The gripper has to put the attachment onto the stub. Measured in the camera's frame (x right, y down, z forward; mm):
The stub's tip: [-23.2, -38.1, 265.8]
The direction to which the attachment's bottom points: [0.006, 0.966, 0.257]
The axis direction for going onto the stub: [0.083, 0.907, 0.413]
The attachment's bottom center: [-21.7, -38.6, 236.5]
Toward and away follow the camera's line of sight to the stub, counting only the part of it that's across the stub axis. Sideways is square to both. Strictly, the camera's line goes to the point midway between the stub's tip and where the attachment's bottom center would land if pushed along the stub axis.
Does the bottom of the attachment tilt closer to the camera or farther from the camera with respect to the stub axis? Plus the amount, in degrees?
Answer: 9° closer
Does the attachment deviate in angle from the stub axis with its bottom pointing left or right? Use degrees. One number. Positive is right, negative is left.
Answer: -5
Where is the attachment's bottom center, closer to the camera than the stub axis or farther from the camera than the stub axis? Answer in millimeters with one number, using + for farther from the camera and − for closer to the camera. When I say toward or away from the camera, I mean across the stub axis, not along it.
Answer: -26.5
